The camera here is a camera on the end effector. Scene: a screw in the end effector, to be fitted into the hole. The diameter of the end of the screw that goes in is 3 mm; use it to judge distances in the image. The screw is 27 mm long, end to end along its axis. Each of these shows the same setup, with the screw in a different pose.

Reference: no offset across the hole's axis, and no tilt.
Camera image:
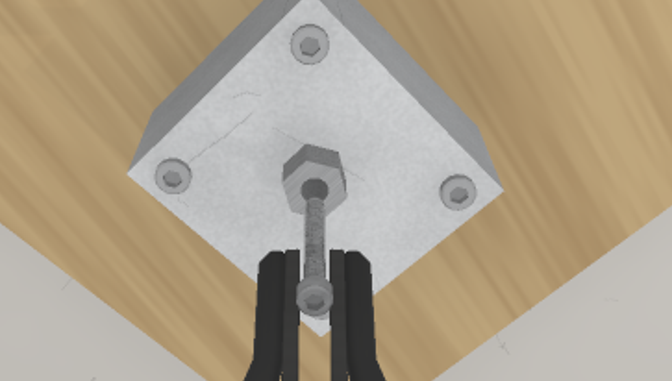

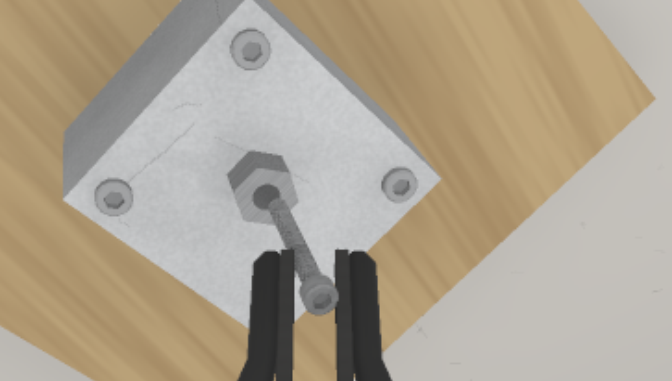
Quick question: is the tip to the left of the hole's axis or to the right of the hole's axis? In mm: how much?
1.0 mm right

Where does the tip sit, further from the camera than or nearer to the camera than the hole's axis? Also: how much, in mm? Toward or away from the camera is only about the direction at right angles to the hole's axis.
0.4 mm further
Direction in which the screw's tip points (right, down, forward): [-0.24, -0.49, 0.83]

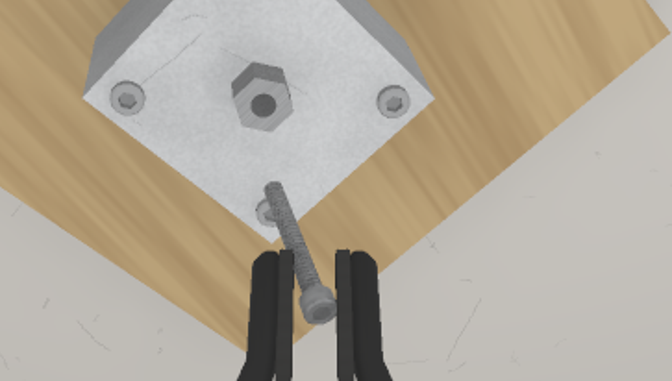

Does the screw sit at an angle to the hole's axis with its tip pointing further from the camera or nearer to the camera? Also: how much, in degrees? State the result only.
8° nearer

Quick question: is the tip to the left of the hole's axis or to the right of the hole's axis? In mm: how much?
0.4 mm left

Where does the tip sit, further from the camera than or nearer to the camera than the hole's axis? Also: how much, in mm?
2.3 mm further
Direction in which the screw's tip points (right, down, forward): [-0.26, -0.65, 0.71]

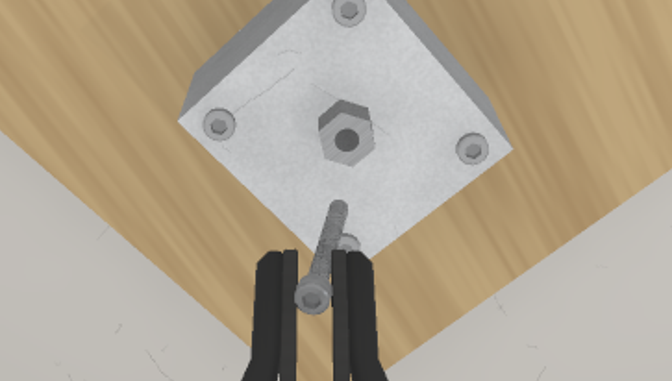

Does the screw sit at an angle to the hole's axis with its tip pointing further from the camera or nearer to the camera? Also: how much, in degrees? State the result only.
1° further

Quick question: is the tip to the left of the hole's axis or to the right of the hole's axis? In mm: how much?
2.0 mm left

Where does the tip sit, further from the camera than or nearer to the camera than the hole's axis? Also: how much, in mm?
0.3 mm further
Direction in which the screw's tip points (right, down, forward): [0.15, -0.49, 0.86]

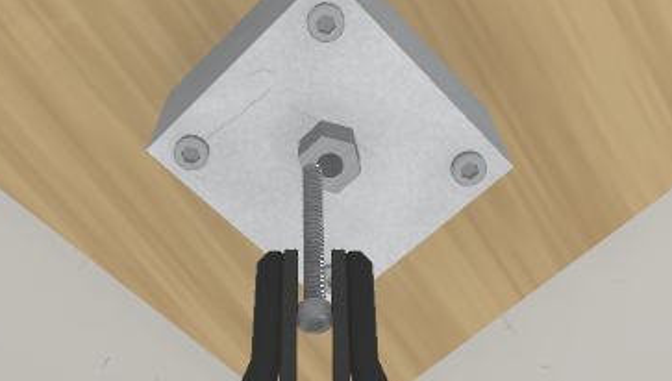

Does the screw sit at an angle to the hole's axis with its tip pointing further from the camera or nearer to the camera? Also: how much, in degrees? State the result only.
24° nearer

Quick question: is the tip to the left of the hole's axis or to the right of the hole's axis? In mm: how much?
2.7 mm left

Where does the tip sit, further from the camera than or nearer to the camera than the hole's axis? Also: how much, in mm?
4.9 mm nearer
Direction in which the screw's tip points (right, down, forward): [-0.01, -0.81, 0.58]

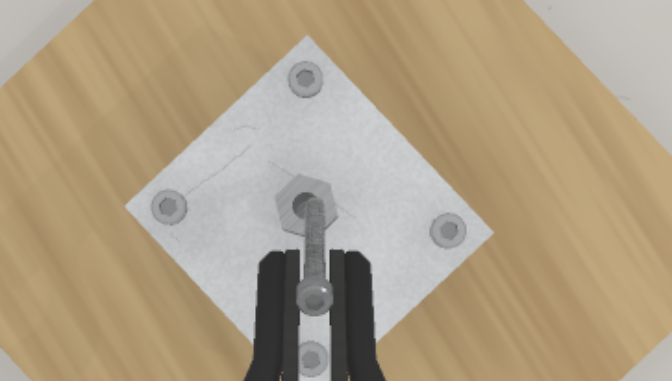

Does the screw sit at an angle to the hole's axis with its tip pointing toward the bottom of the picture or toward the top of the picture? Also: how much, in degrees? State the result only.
31° up

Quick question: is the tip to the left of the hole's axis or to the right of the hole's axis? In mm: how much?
1.5 mm right

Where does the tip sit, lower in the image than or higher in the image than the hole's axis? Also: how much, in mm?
0.5 mm lower
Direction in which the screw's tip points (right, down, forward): [0.00, -0.51, 0.86]
